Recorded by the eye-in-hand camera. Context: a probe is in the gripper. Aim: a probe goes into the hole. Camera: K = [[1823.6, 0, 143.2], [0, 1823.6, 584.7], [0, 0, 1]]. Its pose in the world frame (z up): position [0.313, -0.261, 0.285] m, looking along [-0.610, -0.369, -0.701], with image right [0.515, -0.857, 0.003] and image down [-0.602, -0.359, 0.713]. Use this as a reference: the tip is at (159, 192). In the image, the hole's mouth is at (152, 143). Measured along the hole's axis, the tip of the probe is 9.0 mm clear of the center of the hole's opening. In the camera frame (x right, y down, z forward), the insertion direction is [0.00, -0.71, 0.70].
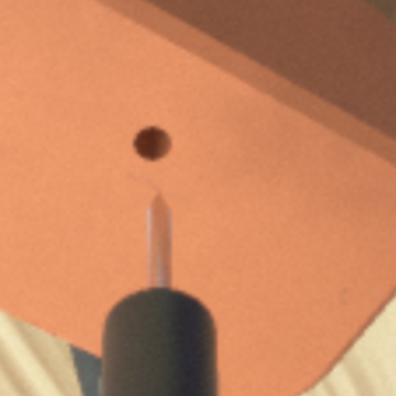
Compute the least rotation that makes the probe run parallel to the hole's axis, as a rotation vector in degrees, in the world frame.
[0, 0, 0]
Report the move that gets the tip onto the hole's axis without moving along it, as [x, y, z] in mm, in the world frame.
[-0.5, 0.4, 0.0]
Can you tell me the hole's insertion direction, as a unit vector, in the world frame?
[0.00, 0.00, -1.00]
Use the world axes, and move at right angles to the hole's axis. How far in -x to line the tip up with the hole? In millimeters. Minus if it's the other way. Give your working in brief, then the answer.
Move right ≈ -0.6 mm, along [0.53, -0.85, 0.00]
Move away from the camera ≈ 0.2 mm, along [-0.85, -0.53, 0.00]
x: -0.6 × 0.53 + 0.2 × -0.85 = -0.5 mm
So: 0.5
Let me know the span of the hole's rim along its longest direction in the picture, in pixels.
38 px
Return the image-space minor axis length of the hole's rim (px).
33 px
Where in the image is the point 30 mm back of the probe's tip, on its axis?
(159, 385)
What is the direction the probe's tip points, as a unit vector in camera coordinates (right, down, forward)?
[0.01, -0.71, 0.70]
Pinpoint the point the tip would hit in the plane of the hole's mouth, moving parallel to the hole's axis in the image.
(158, 142)
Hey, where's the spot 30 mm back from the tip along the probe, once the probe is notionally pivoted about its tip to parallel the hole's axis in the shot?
(162, 385)
